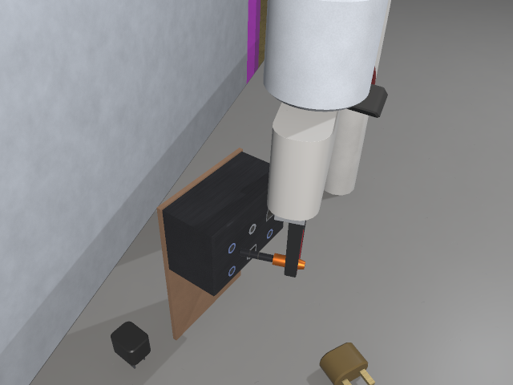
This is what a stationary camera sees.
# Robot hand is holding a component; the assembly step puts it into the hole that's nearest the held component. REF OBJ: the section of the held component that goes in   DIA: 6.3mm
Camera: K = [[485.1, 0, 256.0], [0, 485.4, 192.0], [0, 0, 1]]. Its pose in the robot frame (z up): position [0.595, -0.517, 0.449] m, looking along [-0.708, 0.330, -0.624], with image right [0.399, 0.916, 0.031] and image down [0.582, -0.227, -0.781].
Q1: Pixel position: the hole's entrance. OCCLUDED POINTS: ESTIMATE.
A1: [231, 248]

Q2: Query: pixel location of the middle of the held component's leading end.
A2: [239, 251]

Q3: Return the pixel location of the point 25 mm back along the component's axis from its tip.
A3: [267, 257]

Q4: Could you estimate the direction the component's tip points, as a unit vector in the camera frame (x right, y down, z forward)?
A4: [-0.97, -0.18, 0.16]

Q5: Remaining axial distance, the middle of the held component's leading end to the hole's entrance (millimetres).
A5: 7.2 mm

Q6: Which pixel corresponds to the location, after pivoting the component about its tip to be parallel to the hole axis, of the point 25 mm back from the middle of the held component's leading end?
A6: [263, 264]

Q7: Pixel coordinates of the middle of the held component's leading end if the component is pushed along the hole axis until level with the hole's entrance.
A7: [232, 248]

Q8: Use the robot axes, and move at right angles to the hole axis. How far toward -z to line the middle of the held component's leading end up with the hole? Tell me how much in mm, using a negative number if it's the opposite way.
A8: -0.4

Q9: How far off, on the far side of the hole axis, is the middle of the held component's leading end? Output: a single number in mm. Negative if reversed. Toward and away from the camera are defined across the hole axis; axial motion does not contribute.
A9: +0.8

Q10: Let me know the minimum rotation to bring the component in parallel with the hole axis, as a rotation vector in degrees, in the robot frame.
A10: [0, -1, -21]

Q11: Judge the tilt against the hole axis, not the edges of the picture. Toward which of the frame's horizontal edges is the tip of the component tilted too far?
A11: Toward the bottom edge

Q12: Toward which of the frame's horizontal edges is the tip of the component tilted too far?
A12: Toward the bottom edge

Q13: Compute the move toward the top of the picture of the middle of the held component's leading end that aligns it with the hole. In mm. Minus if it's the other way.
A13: -0.4

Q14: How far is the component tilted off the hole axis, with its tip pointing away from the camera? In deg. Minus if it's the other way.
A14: -14

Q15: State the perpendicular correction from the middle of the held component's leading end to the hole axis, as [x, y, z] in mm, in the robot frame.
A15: [0.4, -0.7, 0.4]
